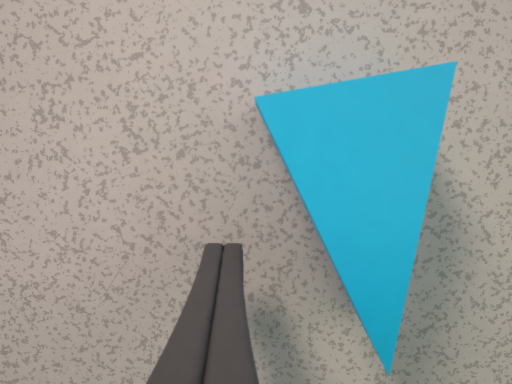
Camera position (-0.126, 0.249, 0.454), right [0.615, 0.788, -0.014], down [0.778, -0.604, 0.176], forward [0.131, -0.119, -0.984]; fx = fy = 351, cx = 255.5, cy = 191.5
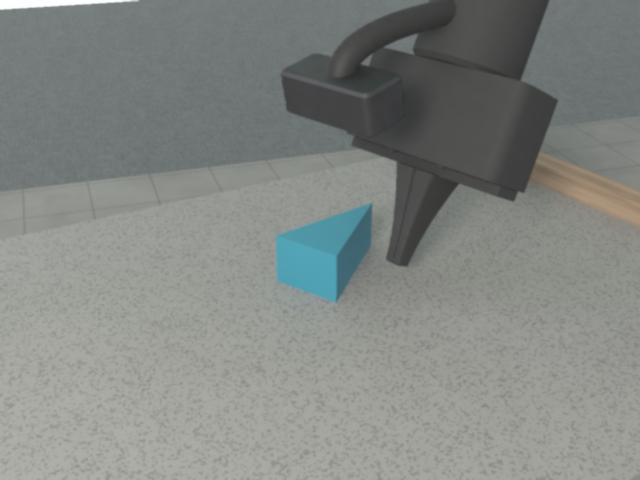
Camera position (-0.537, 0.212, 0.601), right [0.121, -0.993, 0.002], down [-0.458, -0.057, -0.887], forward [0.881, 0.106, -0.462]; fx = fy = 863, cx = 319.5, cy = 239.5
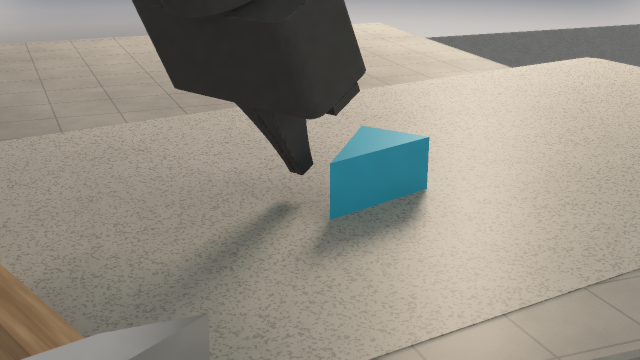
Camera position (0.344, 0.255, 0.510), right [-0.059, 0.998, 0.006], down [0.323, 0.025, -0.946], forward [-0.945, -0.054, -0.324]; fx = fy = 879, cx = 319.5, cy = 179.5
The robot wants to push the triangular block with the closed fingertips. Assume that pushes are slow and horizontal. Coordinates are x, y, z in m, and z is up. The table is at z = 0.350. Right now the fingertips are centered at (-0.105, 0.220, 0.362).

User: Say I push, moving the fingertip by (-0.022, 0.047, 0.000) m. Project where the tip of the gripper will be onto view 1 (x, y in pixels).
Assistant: (316, 76)

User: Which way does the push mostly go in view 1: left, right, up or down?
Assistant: up

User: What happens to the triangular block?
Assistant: It slides, and turns clockwise by about 30° (seen from above).
